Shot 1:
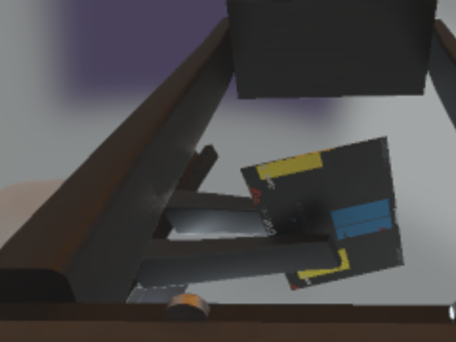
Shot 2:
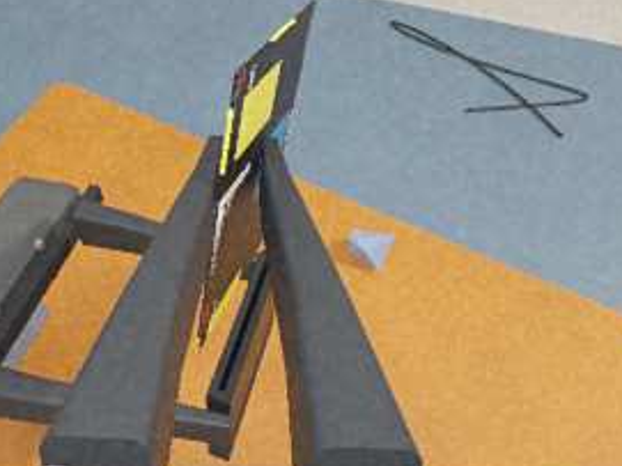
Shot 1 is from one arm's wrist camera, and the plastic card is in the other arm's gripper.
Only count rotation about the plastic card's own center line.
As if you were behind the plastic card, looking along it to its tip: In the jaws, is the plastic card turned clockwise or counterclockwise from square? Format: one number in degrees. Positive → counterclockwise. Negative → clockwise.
-21

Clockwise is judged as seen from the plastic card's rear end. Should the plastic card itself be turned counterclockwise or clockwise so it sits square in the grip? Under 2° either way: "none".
counterclockwise
